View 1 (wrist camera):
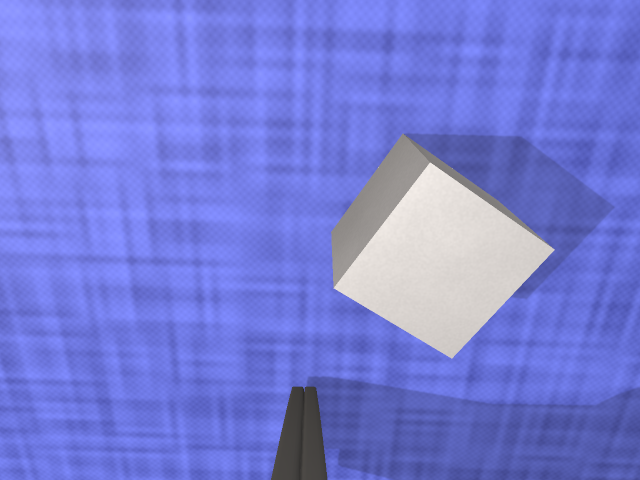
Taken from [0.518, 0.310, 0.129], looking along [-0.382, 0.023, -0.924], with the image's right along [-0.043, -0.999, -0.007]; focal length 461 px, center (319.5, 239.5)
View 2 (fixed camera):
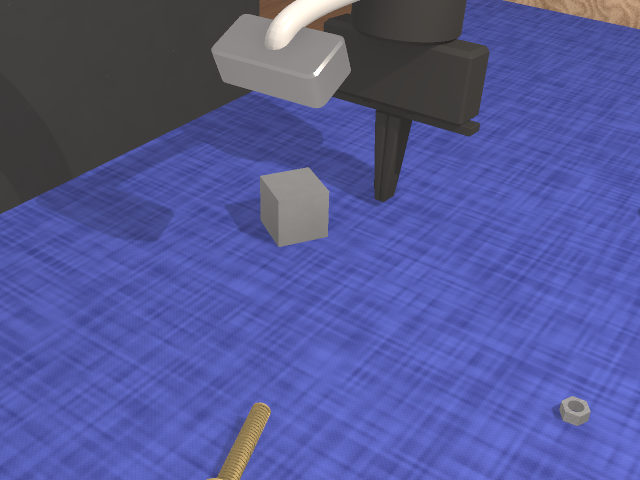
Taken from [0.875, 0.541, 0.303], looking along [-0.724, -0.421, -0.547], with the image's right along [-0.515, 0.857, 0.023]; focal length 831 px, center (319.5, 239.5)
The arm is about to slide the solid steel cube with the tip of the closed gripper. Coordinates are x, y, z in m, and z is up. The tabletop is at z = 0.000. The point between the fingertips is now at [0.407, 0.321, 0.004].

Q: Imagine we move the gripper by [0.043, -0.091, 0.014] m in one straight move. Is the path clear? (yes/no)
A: yes

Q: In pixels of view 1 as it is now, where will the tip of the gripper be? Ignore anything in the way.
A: [625, 302]

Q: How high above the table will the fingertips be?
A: 0.018 m

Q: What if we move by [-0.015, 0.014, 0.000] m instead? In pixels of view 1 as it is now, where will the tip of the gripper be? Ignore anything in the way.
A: [266, 434]
